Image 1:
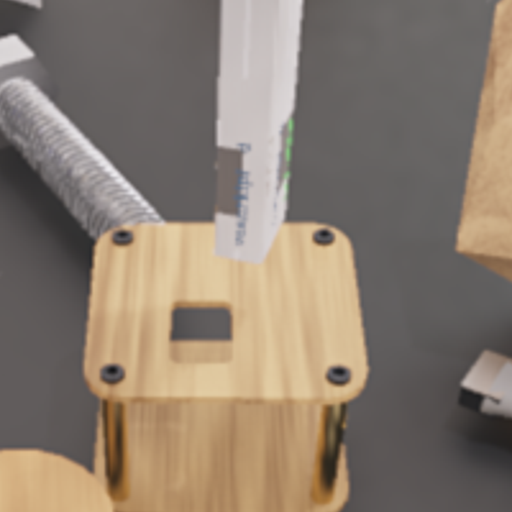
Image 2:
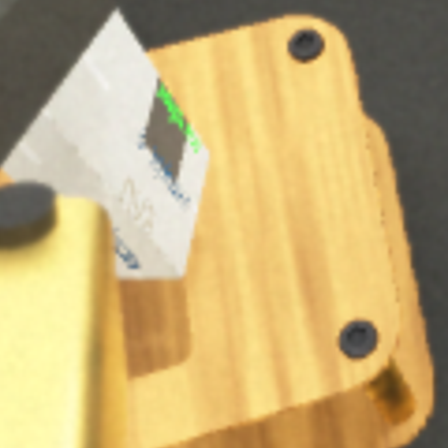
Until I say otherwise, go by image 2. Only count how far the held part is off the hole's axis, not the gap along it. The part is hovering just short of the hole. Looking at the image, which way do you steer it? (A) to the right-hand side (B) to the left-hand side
B
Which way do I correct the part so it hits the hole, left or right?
left
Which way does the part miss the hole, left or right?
right
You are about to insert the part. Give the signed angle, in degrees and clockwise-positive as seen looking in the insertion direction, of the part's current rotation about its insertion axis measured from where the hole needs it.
+18°
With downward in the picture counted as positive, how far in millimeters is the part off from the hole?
-4.2 mm
